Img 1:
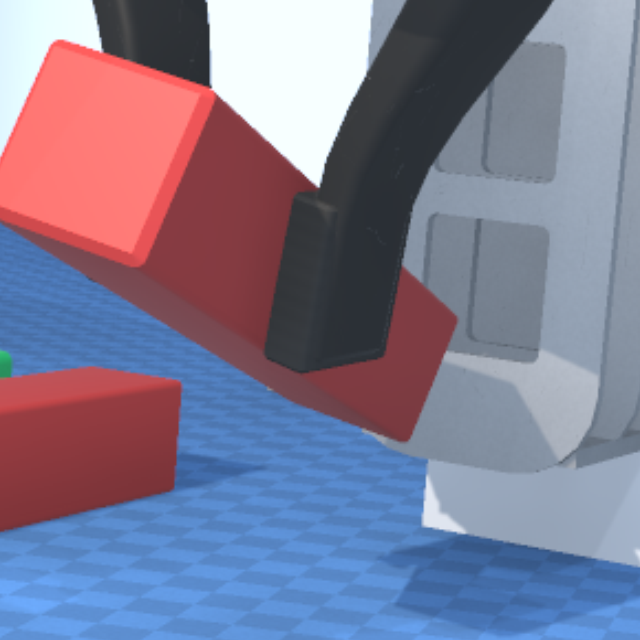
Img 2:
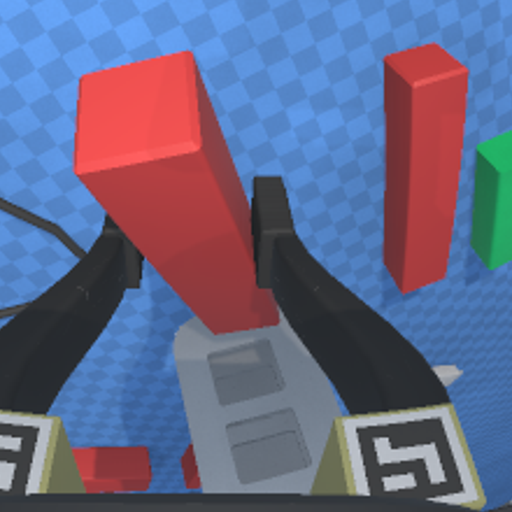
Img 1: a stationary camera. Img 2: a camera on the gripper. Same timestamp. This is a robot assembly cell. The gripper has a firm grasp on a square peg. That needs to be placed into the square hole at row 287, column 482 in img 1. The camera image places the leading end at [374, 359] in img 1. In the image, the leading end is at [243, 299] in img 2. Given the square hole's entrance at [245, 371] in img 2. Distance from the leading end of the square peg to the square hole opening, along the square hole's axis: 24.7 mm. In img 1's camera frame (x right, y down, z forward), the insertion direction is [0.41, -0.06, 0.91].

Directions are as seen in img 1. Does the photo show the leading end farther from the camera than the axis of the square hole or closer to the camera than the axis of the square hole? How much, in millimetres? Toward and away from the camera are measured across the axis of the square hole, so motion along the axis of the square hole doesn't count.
6.5 mm farther

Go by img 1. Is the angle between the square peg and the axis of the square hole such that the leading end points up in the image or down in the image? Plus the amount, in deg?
16° down

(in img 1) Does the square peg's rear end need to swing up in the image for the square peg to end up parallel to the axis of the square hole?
no

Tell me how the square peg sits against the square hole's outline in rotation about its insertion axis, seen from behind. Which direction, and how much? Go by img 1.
Clockwise, 10 degrees

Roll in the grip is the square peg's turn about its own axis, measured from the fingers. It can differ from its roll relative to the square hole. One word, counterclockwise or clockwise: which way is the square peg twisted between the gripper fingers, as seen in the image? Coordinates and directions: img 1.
counterclockwise

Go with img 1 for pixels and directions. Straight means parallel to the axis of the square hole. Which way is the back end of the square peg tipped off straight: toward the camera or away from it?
The back end is tipped toward the camera.

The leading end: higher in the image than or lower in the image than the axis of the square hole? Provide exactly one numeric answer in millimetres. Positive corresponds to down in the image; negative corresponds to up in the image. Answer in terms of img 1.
+8.9

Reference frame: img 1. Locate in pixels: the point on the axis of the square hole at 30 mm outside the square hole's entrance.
[388, 296]

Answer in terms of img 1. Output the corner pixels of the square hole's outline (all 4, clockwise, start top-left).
[428, 212], [550, 227], [537, 365], [416, 346]

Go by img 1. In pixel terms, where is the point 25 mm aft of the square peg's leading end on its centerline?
[320, 318]

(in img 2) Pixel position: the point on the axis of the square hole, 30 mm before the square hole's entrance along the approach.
[235, 318]

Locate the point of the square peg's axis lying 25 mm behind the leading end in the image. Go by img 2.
[226, 271]

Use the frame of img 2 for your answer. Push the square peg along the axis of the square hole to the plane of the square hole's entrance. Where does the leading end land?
[250, 343]

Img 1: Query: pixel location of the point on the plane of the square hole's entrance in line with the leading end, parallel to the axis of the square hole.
[452, 348]
